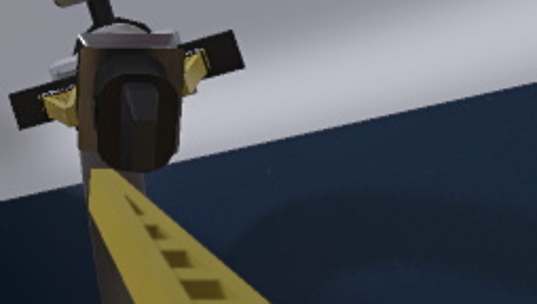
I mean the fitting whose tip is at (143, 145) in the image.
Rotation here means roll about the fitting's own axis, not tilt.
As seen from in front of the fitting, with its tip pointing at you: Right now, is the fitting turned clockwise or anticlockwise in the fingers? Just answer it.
clockwise
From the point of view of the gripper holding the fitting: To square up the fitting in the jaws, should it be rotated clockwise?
yes
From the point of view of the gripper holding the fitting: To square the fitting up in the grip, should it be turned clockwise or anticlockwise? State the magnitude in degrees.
clockwise, 19°
